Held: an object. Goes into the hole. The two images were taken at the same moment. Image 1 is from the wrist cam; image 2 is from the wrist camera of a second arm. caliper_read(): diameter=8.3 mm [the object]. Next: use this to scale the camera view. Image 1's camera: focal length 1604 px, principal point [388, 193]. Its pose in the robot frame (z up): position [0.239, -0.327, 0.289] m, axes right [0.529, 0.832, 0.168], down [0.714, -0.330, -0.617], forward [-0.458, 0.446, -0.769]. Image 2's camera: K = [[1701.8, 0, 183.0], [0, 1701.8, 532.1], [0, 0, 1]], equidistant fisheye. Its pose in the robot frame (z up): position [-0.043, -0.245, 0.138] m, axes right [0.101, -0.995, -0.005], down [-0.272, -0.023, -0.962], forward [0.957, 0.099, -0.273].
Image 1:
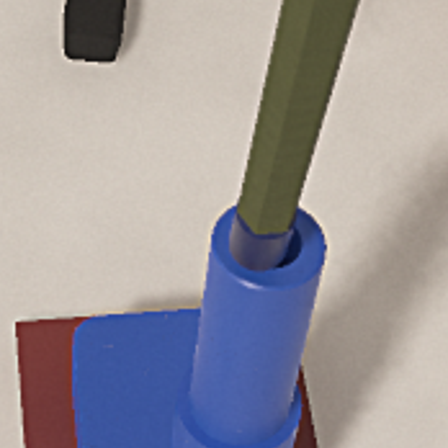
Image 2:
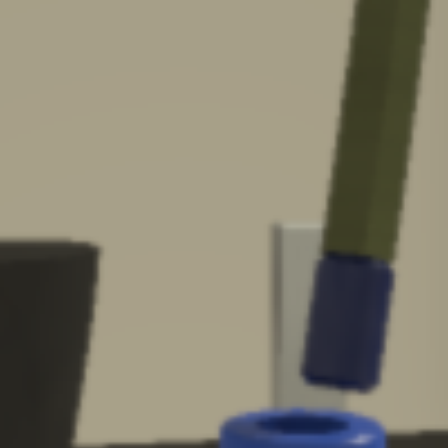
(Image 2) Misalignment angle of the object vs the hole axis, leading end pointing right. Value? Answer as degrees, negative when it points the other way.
-8
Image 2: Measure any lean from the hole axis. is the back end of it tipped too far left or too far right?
right
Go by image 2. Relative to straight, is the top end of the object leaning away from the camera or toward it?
It leans 12 degrees away from the camera.
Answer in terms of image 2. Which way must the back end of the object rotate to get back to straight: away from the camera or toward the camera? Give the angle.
Toward the camera, 12°
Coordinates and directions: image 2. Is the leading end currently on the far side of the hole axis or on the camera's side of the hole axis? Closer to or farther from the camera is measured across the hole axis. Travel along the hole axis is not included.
far side
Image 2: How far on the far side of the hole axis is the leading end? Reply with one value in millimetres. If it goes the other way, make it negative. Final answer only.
1.9
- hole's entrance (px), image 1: [269, 241]
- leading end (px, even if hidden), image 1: [257, 246]
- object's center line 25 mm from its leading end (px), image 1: [276, 174]
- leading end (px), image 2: [338, 389]
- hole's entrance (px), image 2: [302, 424]
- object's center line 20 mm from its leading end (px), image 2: [365, 199]
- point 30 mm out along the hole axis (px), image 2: [304, 131]
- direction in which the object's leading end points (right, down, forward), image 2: [-0.14, 0.99, 0.07]
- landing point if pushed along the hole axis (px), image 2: [337, 421]
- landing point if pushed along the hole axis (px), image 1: [255, 260]
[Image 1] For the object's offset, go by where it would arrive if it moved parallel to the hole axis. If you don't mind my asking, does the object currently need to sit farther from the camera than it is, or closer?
farther
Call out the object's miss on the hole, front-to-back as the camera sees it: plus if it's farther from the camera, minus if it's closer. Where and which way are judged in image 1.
-3.8 mm
